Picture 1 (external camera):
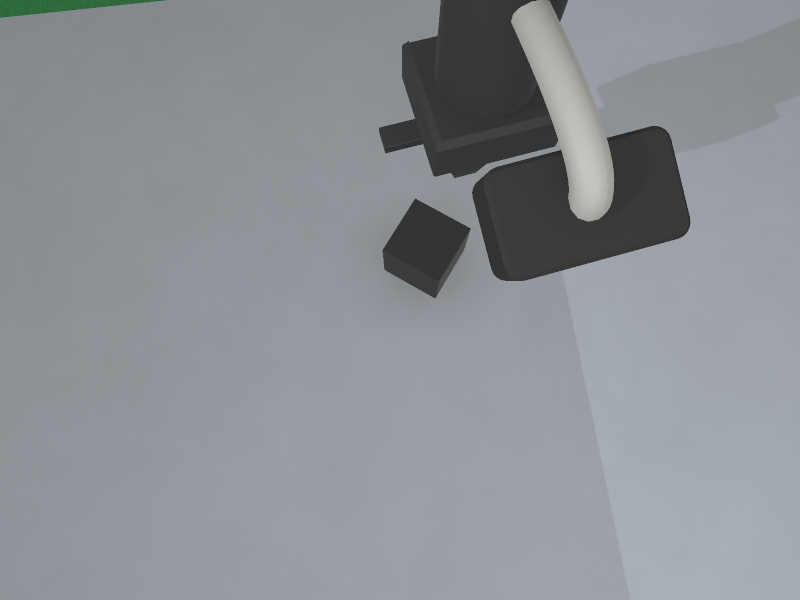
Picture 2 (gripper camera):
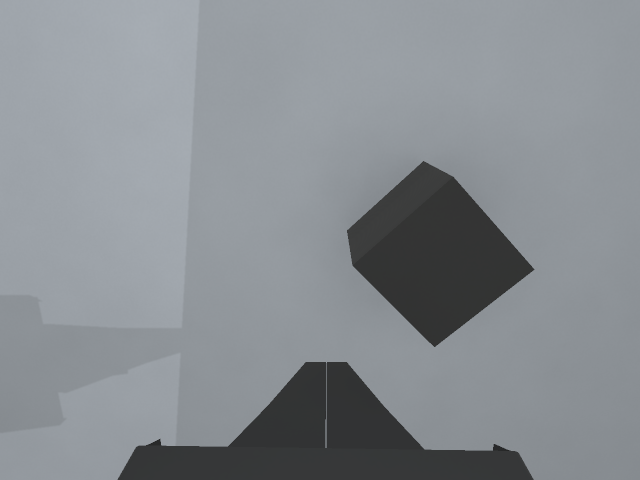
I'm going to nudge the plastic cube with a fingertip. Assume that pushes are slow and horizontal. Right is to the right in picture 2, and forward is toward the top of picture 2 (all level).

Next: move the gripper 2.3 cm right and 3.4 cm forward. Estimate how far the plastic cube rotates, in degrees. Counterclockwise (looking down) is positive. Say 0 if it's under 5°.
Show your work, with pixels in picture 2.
The push goes from [326, 367] to [400, 271].
In picture 2, it goes mostly up.
The center of mass is at [428, 247]. Projected to the push's height, it's at [439, 262].
The push's line passes left of the center of mass.
Pushing up, left of the center of mass, turns it clockwise.
Answer: -9

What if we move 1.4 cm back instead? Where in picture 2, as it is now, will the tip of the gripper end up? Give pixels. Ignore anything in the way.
[326, 401]

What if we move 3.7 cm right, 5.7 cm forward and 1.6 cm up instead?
[470, 212]
